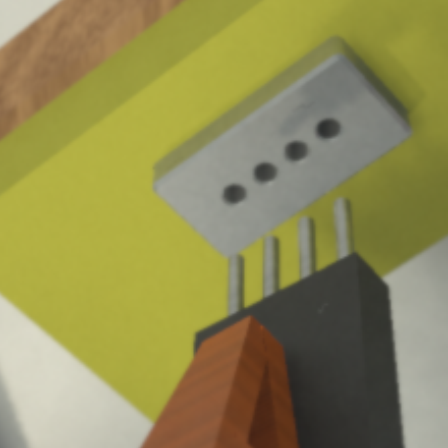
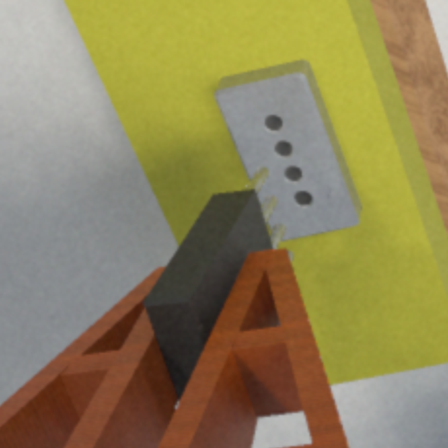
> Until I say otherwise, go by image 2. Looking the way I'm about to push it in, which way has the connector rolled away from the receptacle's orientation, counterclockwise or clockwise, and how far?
Clockwise, 3°.

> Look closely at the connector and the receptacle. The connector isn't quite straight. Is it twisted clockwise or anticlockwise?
clockwise

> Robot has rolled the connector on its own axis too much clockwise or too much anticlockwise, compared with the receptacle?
clockwise

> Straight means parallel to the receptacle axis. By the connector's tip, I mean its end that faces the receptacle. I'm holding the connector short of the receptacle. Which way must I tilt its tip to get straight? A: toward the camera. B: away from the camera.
A

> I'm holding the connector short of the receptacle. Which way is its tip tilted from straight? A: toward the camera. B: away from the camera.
B

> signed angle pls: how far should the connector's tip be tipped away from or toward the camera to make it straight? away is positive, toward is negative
-3°

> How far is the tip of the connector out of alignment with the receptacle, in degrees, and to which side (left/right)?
7 degrees, right

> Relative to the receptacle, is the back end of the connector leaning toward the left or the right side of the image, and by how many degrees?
Toward the left side, 7 degrees

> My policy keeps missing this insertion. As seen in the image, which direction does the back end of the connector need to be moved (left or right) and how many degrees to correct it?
Right, 7 degrees
